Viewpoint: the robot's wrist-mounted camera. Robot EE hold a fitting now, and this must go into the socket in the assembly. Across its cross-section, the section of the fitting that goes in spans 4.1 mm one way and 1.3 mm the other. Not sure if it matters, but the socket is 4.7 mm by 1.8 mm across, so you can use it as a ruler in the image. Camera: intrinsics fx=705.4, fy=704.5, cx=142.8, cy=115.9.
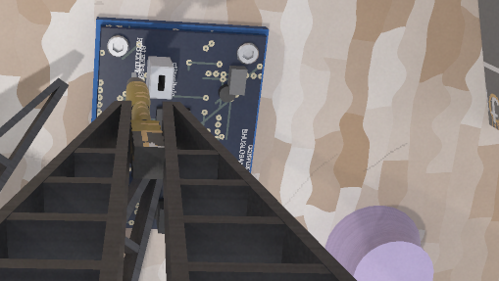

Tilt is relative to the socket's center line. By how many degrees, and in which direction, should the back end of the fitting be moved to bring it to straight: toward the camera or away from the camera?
3°, away from the camera
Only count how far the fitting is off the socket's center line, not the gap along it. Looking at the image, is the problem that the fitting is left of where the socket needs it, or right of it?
It's left of it.
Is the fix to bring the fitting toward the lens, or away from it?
Away from the lens, 3.2 mm.
